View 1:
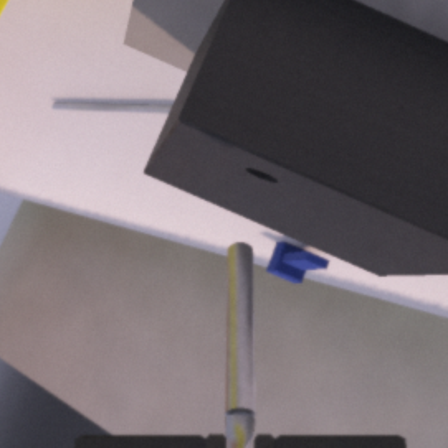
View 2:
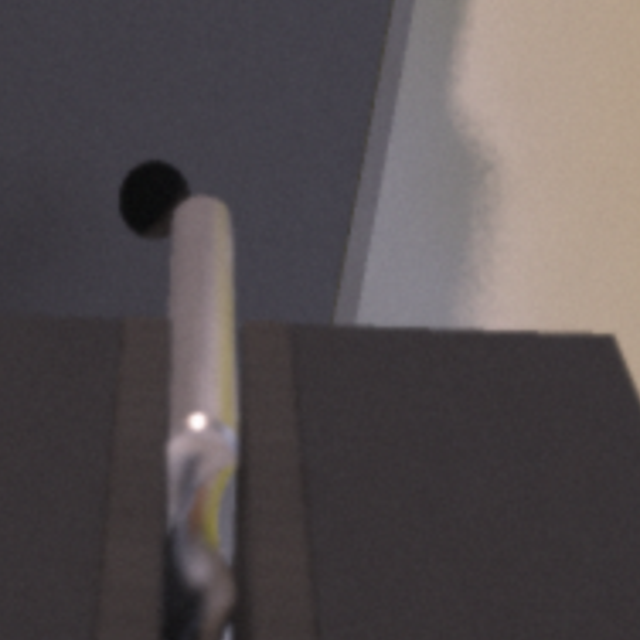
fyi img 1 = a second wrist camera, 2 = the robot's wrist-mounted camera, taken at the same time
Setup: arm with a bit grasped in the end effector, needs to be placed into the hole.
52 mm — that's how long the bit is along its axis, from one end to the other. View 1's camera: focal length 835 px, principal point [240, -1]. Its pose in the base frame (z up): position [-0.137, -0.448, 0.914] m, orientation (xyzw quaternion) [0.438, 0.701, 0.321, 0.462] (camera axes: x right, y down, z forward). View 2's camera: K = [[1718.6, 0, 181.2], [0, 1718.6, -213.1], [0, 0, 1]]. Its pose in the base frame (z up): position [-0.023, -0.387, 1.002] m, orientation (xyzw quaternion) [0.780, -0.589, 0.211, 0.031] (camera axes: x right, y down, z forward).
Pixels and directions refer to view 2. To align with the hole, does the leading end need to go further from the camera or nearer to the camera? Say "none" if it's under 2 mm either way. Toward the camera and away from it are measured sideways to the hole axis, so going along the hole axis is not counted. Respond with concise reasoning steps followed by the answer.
View 2: leading end at [202, 220], hole at [154, 199]
View 1: leading end at [240, 247], hole at [261, 175]
Let g be the gap along the axis, d the offset away from view 2's camera, and s the offset downward in view 2
s ≈ 1.1 mm
In view 2 it looks 3.0 mm out along the axis: 0.35 g + 0.94 d - 0.01 s = 3.0
In view 1 it looks 10.4 mm out along the axis: 0.98 g - 0.19 s = 10.4
Solving: g = 10.8 mm, d = -0.8 mm
Final answer: none
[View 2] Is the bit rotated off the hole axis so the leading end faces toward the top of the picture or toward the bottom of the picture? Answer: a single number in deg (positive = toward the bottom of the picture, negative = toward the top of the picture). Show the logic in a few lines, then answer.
Leading end at [202, 220]
30 mm back along its center line: [199, 547]
If it were straight, that would be at [450, 240]
The difference has a component of 326.1 px toward the bottom of the picture
At about 23.52 px/mm, that's 326.1 / 23.52 = 13.9 mm
Its rear end leans asin(13.9 / 30) = 28° that way, so its leading end points toward the top of the picture
Final answer: -28
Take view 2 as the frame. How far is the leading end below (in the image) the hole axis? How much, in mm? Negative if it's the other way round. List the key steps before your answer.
Leading end at [202, 220], hole at [154, 199]
Gap along the axis ≈ 10.8 mm
Pushed straight in, it lands at [141, 216]
Its miss has a component of 17.0 px toward the bottom of the picture
Scale that way ≈ 15.34 px/mm
Offset = 17.0 / 15.34 = 1.1 mm
Final answer: 1.1
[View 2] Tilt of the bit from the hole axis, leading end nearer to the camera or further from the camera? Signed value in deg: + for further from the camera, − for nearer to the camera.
21
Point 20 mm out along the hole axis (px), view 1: [209, 310]
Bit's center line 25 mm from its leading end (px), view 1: [240, 432]
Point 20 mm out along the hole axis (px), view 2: [278, 206]
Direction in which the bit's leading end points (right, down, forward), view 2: [0.02, -0.24, 0.97]
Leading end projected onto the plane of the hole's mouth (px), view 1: [267, 176]
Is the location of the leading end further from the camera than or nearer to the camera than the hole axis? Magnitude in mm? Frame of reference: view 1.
Nearer, 1.1 mm
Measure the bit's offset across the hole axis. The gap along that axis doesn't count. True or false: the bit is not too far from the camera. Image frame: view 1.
True
